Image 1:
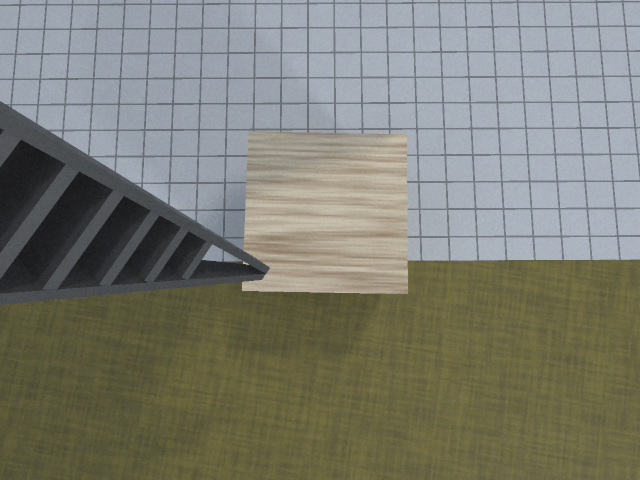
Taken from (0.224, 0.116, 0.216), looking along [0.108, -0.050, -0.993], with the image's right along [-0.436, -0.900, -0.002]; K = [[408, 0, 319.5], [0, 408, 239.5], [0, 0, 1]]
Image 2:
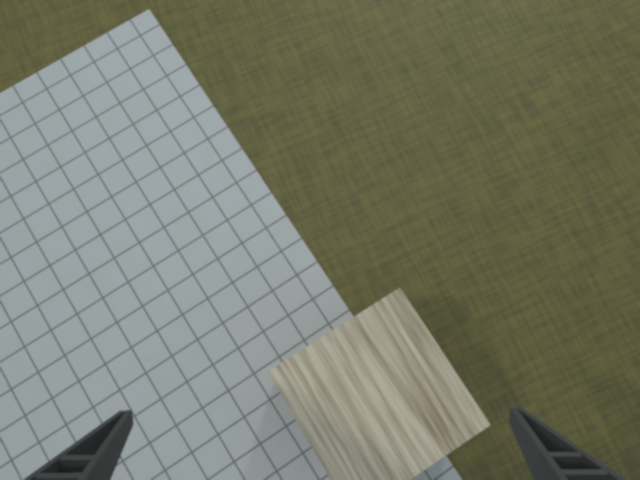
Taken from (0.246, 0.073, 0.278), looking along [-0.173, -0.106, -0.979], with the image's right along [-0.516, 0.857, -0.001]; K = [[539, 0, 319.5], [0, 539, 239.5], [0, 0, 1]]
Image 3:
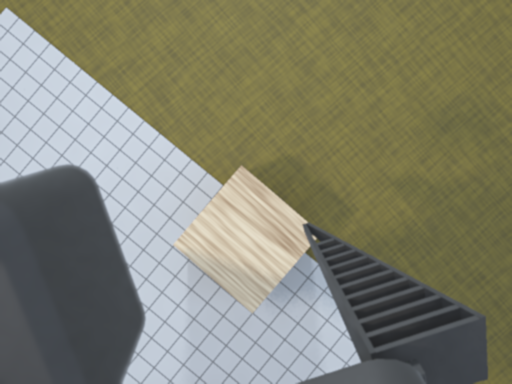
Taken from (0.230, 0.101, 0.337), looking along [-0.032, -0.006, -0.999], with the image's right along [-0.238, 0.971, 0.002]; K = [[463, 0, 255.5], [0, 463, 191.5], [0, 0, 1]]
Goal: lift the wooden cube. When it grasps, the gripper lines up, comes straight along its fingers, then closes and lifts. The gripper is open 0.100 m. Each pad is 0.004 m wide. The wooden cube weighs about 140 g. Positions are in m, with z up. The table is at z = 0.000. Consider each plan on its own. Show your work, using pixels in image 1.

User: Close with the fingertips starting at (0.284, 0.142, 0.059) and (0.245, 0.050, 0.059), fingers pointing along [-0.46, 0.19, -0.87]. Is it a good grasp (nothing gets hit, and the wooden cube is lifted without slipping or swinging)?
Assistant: Open fingertips: (196, 180) and (449, 167)
Their height above the table: 0.059 m
Way in: clear.
The fingers overlap it by 0.005 m from their tips.
Width at the pads: 0.062 m
Once gripped, the pads press on it head-on.
Weight: about 140 g
Center of mass: (325, 223)
The pads can hold that.
Answer: Yes.

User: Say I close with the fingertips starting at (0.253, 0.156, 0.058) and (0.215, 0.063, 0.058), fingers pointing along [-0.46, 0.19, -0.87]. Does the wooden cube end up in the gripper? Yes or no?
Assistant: Open fingertips: (195, 265) and (454, 251)
Their height above the table: 0.058 m
Way in: clear.
The fingers overlap it by 0.005 m from their tips.
Width at the pads: 0.062 m
Once gripped, the pads press on it about 5° from head-on.
Weight: about 140 g
Center of mass: (325, 223)
The pads can hold that.
Answer: Yes

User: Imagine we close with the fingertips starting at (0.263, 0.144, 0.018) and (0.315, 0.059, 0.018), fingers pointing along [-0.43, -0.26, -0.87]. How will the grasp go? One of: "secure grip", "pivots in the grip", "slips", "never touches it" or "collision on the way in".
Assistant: Open fingertips: (234, 240) and (344, 77)
Their height above the table: 0.018 m
Way in: clear.
The fingers overlap it by 0.021 m from their tips.
They meet a corner or a slope.
That's too steep for friction to hold.
Answer: slips

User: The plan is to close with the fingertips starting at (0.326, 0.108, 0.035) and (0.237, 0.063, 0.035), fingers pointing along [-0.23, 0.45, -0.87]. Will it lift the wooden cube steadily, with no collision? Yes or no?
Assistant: Open fingertips: (241, 84) and (415, 211)
Their height above the table: 0.035 m
Way in: clear.
The fingers overlap it by 0.030 m from their tips.
They meet a corner or a slope.
That's too steep for friction to hold.
Answer: No

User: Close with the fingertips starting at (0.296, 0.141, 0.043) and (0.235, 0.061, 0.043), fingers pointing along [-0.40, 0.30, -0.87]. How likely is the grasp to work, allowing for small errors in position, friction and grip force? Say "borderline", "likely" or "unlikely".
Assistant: Open fingertips: (199, 165) and (425, 211)
Their height above the table: 0.043 m
Way in: clear.
The fingers overlap it by 0.023 m from their tips.
Width at the pads: 0.066 m
Once gripped, the pads press on it about 5° from head-on.
Weight: about 140 g
Center of mass: (325, 223)
The pads can hold that.
Answer: likely

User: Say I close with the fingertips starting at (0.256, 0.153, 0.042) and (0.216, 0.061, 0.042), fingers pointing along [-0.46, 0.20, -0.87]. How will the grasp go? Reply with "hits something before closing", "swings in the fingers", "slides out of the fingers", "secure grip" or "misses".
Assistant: Open fingertips: (210, 258) and (445, 250)
Their height above the table: 0.042 m
Way in: clear.
The fingers overlap it by 0.024 m from their tips.
Width at the pads: 0.062 m
Once gripped, the pads press on it head-on.
Weight: about 140 g
Center of mass: (325, 223)
The pads can hold that.
Answer: secure grip

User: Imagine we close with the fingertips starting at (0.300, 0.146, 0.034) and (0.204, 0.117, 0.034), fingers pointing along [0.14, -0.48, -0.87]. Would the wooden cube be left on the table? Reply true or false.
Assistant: Open fingertips: (190, 167) and (338, 331)
Their height above the table: 0.034 m
Way in: clear.
The fingers overlap it by 0.031 m from their tips.
They meet a corner or a slope.
That's too steep for friction to hold.
Answer: true
